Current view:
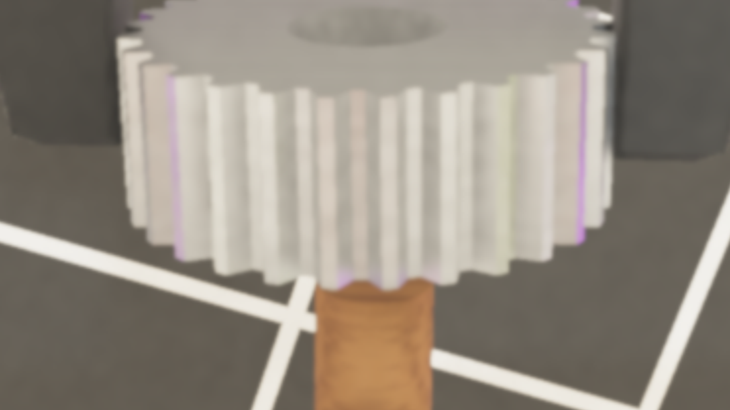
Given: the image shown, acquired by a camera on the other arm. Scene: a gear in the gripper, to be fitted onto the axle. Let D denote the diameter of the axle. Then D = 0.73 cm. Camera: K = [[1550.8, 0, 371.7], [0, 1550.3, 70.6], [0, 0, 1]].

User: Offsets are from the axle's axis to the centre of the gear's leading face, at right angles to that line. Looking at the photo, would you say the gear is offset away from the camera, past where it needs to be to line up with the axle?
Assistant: No

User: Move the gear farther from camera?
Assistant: Yes
